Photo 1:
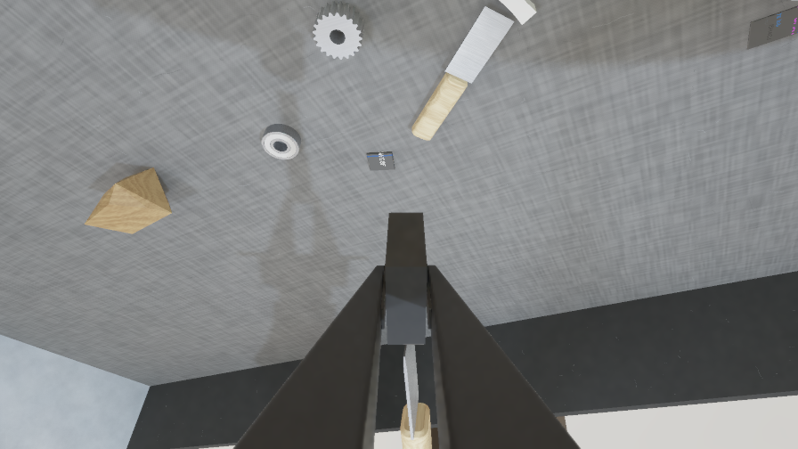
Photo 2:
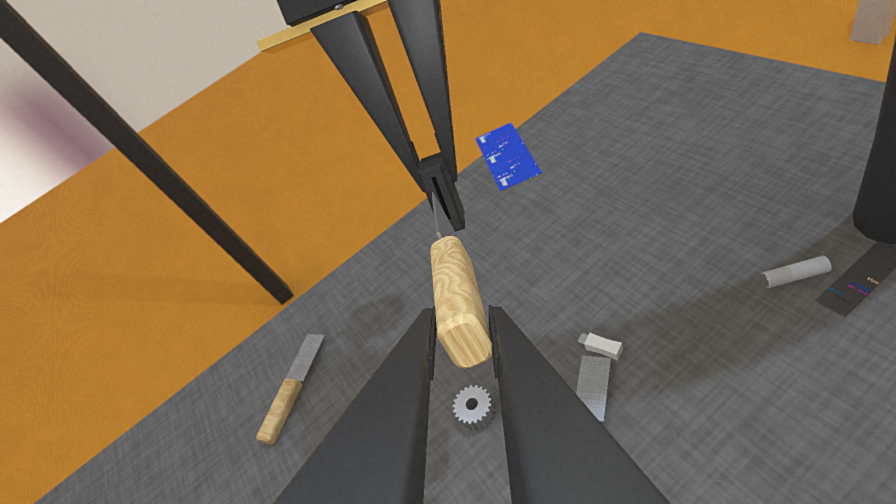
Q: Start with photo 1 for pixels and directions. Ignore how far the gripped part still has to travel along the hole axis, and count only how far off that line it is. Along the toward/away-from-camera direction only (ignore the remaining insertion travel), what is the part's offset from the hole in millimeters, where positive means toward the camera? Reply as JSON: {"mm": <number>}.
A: {"mm": -3.6}
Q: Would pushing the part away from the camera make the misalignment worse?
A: Yes
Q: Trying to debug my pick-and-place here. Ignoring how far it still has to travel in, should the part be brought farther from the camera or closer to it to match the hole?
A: Closer
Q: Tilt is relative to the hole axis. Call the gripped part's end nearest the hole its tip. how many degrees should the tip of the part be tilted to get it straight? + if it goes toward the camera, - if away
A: -3°
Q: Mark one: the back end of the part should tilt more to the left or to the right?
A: left
